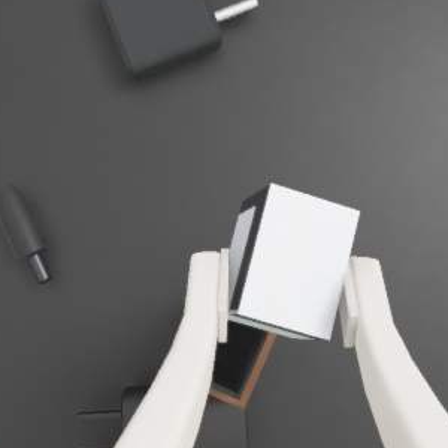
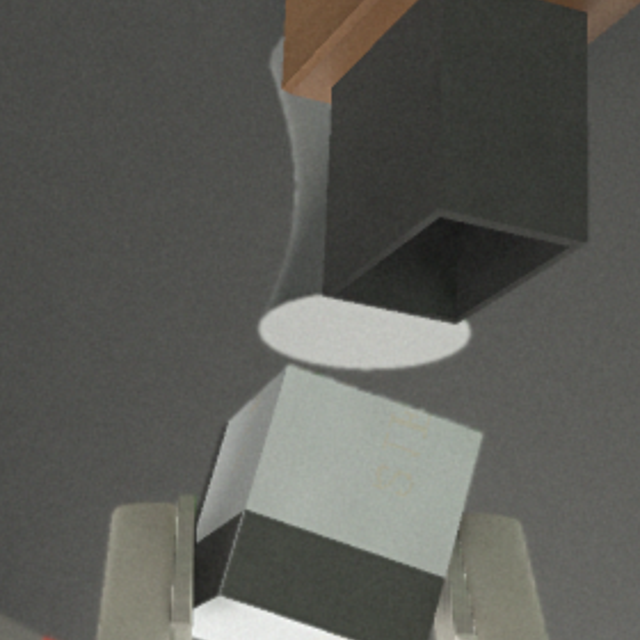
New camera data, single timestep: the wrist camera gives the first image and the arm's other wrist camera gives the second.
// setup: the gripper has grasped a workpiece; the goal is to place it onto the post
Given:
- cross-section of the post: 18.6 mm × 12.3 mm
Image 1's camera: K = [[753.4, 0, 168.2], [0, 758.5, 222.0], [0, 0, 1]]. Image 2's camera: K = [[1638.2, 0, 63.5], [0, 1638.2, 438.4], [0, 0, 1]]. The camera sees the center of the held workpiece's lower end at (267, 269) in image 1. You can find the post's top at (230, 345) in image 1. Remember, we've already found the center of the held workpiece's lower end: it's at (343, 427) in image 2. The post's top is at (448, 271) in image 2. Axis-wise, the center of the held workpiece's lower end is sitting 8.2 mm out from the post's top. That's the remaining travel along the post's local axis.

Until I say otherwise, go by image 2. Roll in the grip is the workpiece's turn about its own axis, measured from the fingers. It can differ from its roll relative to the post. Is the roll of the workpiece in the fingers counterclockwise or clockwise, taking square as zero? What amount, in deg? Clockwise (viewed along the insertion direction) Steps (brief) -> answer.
Across its leading end, its midline runs from (253, 395) to (432, 458)
Square in the fingers, that would run from (250, 401) to (438, 453)
So it's rolled about 13° clockwise
Answer: 13 degrees clockwise
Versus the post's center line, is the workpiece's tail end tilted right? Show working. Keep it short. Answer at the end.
Leading end at (343, 427)
10 mm back along its center line: (312, 537)
If it were straight, that would be at (338, 541)
The difference has a component of 27.0 px left
At about 12.18 px/mm, that's 27.0 / 12.18 = 2.2 mm
Its tail end leans asin(2.2 / 10) = 13° that way, so its leading end points right
Answer: no
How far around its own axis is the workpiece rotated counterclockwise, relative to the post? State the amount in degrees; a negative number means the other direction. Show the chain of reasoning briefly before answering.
Across its leading end, its midline runs from (253, 395) to (432, 458)
Matched to the post, that would run from (258, 392) to (426, 461)
So it's rolled about 9° counterclockwise
Answer: +9
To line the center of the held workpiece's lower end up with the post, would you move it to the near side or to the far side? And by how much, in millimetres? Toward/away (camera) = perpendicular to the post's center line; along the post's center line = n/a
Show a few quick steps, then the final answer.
Leading end at (343, 427), post at (448, 271)
Gap along the axis ≈ 8.2 mm
Pushed straight on, it lands at (347, 336)
Its miss has a component of 66.7 px to the far side
Scale that way ≈ 4.66 px/mm
Offset = 66.7 / 4.66 = 14.3 mm
Answer: 14.3 mm to the near side
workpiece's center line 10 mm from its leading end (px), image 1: (283, 265)
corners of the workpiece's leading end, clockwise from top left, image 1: (242, 201), (319, 225), (292, 338), (212, 314)
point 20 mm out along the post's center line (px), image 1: (232, 349)
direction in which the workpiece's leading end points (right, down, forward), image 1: [-0.16, 0.13, 0.98]
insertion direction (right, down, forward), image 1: [0.06, 0.12, 0.99]
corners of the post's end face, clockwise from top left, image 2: (322, 296), (438, 208), (588, 243), (456, 324)
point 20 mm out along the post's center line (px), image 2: (442, 522)
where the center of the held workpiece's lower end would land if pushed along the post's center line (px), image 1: (264, 271)
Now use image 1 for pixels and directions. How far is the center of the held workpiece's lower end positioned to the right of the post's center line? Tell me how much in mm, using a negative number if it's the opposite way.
+7.1
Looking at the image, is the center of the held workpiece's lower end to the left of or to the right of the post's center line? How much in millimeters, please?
7.1 mm right
